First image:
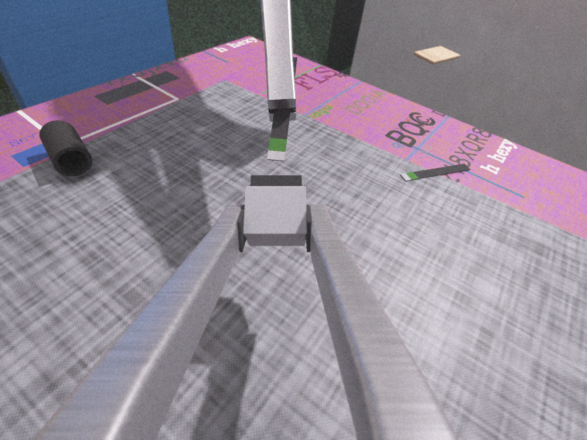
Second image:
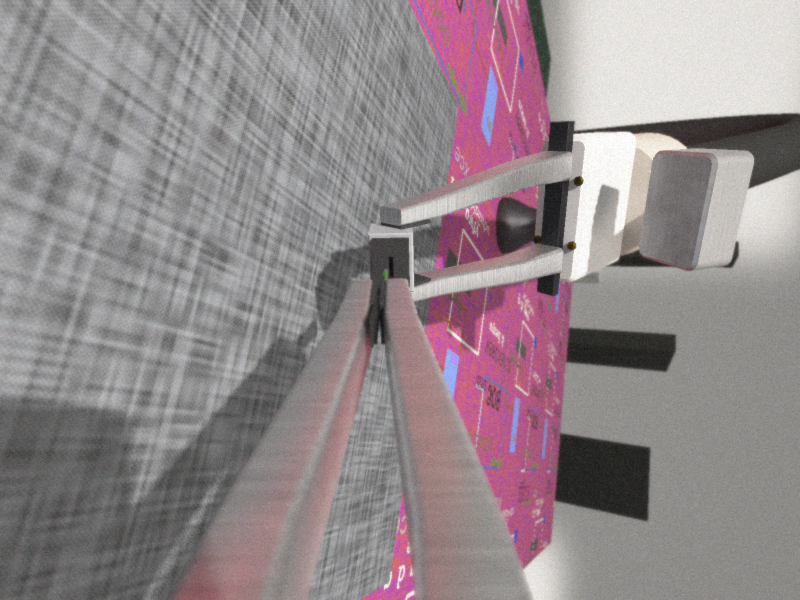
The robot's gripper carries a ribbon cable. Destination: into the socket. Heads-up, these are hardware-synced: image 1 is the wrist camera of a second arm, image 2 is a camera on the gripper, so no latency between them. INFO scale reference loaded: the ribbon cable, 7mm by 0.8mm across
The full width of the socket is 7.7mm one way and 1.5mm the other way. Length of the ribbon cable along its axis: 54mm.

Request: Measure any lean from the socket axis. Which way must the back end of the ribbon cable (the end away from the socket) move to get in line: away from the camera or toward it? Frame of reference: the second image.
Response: Away from the camera
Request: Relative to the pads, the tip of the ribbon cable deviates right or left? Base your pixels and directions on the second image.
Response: right
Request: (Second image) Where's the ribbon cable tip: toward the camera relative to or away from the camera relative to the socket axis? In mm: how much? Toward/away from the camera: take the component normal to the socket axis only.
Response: away, 0.9 mm
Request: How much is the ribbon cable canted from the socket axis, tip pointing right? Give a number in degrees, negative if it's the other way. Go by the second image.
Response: 2
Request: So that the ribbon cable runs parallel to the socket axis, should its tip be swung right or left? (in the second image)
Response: left
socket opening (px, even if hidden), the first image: [277, 182]
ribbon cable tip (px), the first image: [275, 160]
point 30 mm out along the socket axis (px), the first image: [278, 117]
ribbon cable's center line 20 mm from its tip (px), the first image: [281, 119]
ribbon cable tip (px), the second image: [386, 279]
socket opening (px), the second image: [390, 267]
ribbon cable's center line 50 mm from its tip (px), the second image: [373, 326]
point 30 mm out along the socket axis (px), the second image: [388, 297]
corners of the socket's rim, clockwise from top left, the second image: [388, 257], [392, 257], [393, 278], [389, 278]
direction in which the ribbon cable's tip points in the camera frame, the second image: [0.03, -0.26, 0.97]
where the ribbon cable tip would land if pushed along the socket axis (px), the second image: [387, 270]
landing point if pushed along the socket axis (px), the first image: [275, 183]
